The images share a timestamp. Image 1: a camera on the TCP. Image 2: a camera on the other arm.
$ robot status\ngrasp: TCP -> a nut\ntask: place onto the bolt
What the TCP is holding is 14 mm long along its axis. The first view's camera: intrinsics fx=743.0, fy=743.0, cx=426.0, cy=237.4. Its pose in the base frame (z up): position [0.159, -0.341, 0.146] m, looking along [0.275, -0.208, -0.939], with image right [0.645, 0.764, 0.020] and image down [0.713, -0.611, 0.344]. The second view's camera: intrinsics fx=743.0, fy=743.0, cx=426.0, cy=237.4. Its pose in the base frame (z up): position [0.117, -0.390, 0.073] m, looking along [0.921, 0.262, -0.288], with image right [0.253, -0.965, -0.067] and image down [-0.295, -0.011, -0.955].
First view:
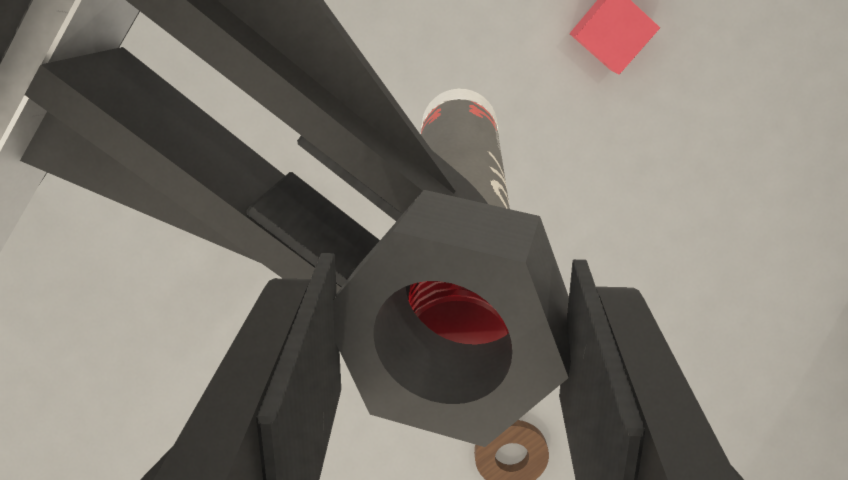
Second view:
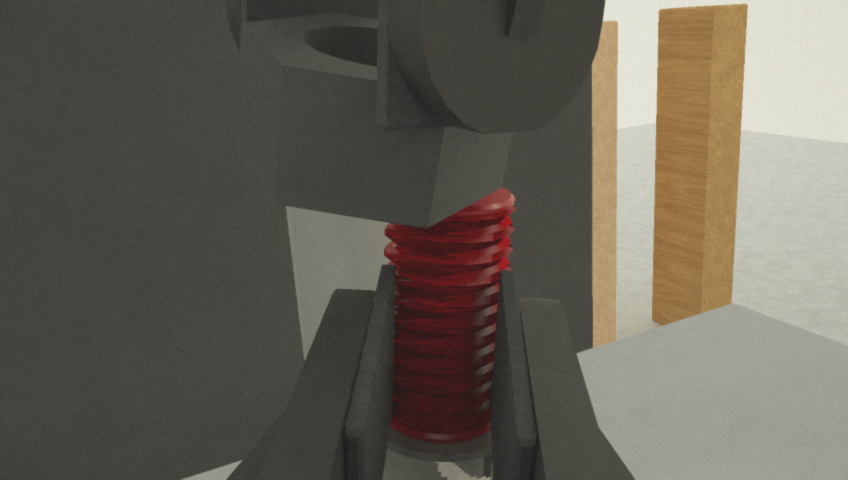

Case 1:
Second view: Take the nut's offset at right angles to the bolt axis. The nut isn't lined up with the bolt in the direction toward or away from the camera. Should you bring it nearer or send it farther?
Farther

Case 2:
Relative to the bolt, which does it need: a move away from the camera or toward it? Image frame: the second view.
away

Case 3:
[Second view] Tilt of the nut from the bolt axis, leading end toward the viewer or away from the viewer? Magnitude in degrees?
10 degrees away

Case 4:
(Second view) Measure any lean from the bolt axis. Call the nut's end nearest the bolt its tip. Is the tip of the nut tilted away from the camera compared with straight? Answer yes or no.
yes

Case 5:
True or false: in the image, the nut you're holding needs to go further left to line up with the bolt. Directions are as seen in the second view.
False
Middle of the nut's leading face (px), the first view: (465, 290)
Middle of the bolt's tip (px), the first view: (457, 345)
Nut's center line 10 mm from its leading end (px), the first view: (448, 328)
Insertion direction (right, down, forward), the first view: [0.04, -0.42, 0.91]
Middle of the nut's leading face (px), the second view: (368, 168)
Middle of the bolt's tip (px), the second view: (450, 191)
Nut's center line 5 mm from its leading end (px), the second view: (374, 126)
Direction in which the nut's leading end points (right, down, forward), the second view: [-0.15, 0.88, 0.45]
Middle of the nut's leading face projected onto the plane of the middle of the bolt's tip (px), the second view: (368, 199)
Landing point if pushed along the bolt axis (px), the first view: (465, 277)
